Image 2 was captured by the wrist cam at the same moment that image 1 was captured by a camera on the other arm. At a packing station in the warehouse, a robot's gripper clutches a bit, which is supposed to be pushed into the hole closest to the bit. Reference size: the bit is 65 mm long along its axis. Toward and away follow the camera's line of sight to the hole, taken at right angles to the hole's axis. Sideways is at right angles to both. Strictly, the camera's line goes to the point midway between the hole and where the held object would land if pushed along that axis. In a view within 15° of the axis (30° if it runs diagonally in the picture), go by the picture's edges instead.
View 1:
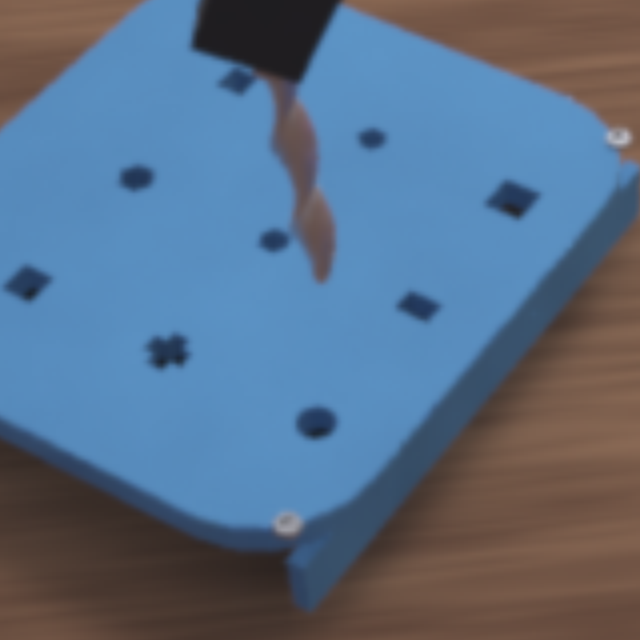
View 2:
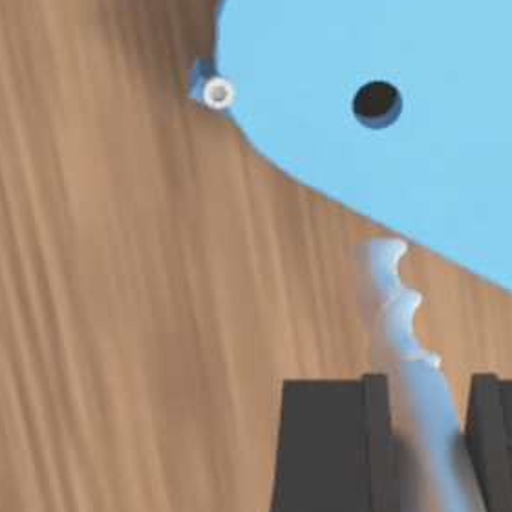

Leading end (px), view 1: x=320, y=266
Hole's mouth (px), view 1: x=316, y=422
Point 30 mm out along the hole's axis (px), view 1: x=295, y=282
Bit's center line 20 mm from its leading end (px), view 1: x=297, y=160
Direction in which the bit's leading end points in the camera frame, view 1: [0.04, 0.53, 0.85]
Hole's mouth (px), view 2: x=377, y=105
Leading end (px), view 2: x=377, y=251
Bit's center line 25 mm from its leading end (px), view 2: x=398, y=342
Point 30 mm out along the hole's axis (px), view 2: x=414, y=180
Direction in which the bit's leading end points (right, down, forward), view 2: [0.00, -0.28, 0.96]
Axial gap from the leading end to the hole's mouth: 38 mm
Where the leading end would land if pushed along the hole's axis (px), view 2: x=336, y=142
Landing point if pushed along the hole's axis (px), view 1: x=345, y=449

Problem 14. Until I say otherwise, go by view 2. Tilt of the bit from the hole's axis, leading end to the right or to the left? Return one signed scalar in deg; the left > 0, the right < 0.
-2

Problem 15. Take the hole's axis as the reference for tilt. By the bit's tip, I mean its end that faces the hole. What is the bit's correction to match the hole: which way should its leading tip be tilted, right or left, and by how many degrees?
Left, 2 degrees

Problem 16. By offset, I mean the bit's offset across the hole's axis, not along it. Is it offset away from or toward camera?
Away

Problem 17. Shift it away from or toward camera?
Toward

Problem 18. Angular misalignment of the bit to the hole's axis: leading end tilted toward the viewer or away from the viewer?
Away

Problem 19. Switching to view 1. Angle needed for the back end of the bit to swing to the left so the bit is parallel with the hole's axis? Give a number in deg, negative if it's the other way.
-3

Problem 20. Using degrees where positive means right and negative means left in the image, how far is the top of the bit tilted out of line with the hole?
-3°
